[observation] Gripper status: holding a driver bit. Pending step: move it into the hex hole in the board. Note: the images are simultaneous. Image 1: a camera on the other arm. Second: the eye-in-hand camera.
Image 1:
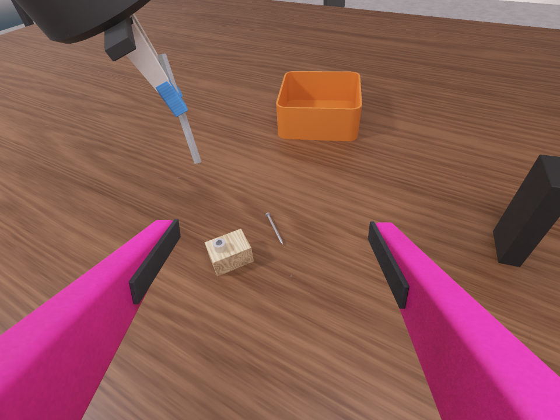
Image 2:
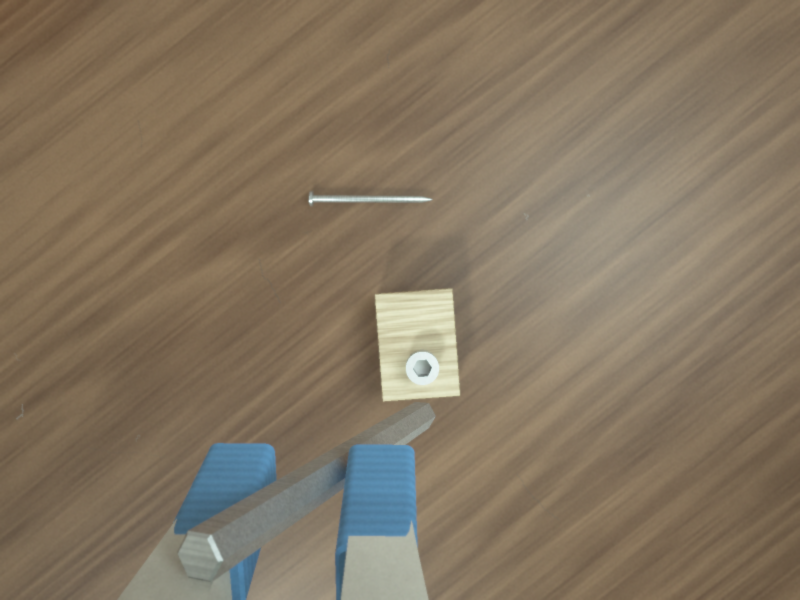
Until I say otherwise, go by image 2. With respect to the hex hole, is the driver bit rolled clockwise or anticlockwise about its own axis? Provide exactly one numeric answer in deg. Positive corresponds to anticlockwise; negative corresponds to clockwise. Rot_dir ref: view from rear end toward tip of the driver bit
-5
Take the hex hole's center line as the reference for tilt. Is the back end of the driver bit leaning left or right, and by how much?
Left, 20°
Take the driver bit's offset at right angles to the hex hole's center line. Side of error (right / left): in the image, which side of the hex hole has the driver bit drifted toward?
Left
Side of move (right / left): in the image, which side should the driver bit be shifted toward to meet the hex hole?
Right
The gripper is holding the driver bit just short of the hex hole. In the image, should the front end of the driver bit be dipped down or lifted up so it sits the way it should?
down
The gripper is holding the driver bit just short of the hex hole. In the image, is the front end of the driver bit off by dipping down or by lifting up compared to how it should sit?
up
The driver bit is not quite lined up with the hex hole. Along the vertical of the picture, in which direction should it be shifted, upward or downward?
Downward
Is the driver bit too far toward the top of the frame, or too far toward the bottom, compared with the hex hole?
Too far toward the top
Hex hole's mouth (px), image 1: (219, 242)
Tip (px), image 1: (198, 162)
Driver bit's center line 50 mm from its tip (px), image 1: (174, 92)
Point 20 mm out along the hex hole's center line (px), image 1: (214, 228)
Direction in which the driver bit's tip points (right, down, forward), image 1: [0.21, 0.87, 0.44]
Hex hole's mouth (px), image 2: (422, 368)
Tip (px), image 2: (422, 414)
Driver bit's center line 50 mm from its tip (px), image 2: (303, 490)
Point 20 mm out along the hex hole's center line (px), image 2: (424, 376)
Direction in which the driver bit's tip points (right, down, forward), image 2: [0.36, -0.05, 0.93]
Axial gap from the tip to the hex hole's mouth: 88.8 mm
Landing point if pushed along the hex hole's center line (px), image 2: (415, 365)
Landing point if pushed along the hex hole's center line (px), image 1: (219, 240)
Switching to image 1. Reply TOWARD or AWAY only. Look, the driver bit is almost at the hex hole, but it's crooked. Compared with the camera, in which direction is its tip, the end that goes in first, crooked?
TOWARD
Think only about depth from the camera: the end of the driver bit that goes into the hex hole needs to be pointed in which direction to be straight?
Away from the camera
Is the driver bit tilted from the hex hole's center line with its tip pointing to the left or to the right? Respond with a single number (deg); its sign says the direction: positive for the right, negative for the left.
3
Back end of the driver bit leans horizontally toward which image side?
Left
